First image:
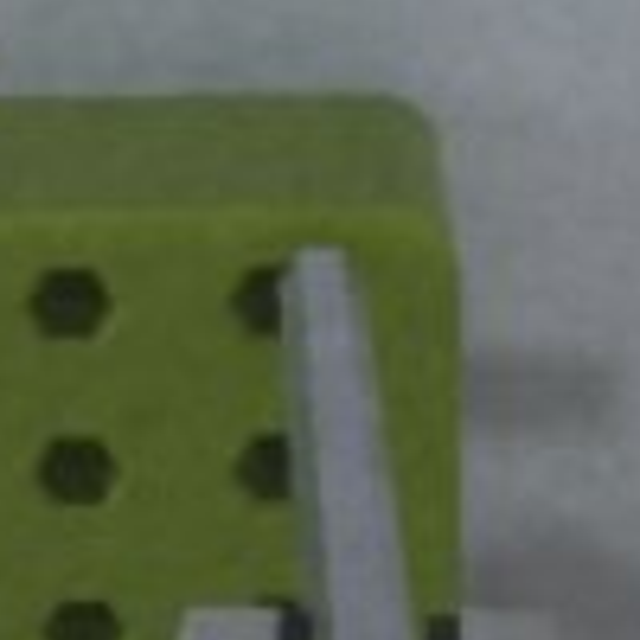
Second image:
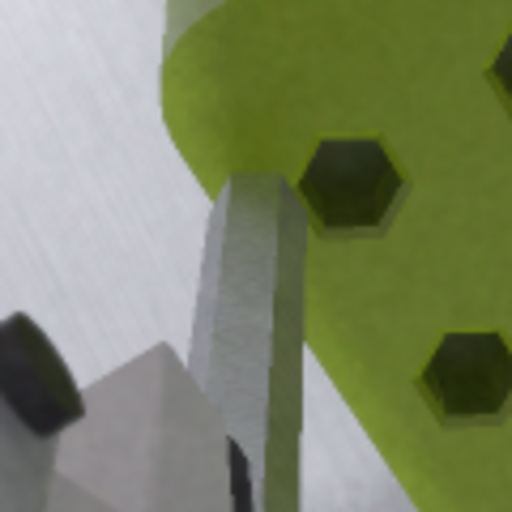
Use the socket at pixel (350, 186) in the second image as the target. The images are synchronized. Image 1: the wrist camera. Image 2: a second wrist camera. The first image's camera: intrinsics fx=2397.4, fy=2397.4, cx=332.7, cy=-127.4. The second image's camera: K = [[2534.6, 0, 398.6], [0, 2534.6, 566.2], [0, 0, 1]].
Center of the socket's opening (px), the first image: (275,305)
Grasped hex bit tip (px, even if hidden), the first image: (320,281)
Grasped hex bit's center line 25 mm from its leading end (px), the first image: (333,413)
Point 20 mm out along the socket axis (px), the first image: (274,412)
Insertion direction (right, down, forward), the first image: [-0.02, -0.28, 0.96]
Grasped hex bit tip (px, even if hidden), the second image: (257,212)
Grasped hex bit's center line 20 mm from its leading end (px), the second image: (250,300)
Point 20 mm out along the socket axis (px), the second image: (364,271)
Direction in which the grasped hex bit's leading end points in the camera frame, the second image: [-0.03, -0.43, 0.90]
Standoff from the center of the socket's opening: 7.5 mm
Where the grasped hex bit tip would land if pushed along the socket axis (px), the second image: (256,182)
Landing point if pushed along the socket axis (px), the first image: (319,245)
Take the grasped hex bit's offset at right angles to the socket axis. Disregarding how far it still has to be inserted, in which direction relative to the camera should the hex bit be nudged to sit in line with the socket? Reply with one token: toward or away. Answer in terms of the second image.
away
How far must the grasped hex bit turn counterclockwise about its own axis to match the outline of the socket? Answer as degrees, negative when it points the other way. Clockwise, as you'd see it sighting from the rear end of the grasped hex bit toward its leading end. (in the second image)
0
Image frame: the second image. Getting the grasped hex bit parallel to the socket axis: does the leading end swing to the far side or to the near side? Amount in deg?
Near side, 1 degree
